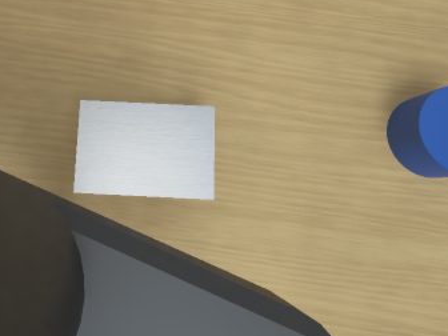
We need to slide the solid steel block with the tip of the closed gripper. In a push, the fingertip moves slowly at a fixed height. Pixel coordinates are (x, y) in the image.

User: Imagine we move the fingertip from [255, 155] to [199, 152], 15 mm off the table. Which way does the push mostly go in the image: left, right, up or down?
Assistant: left

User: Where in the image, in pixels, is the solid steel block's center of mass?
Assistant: [144, 151]

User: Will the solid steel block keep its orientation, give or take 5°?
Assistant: Yes
